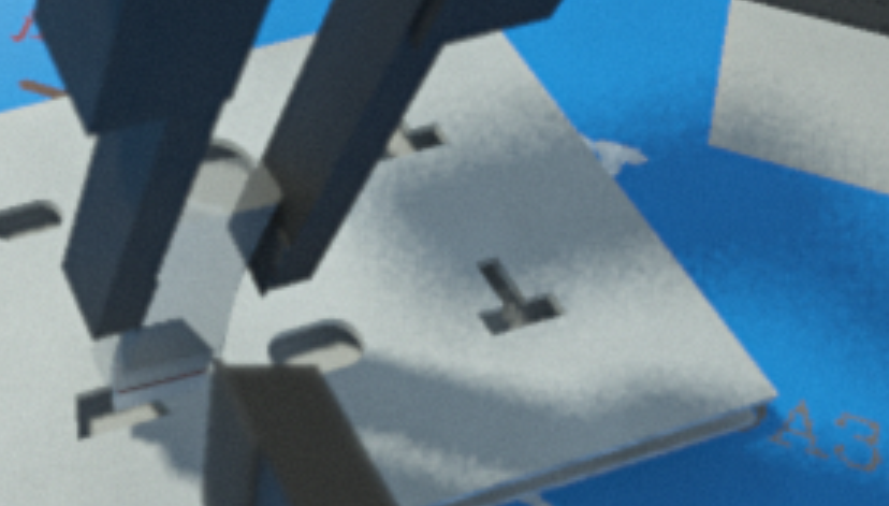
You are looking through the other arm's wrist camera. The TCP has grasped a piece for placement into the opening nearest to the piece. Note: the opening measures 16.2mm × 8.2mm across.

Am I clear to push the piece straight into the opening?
No. Tilt the piece's back end 2 deg left and 4 deg to the near side, pivoting on its tip. Move the piece 0.0042 m left and 0.0016 m to the near side. Then slide it straight in.
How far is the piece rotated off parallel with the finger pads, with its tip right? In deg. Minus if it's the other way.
-4
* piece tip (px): (148, 382)
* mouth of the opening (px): (115, 406)
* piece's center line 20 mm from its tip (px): (172, 304)
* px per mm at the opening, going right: 6.3
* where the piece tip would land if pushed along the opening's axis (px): (142, 404)
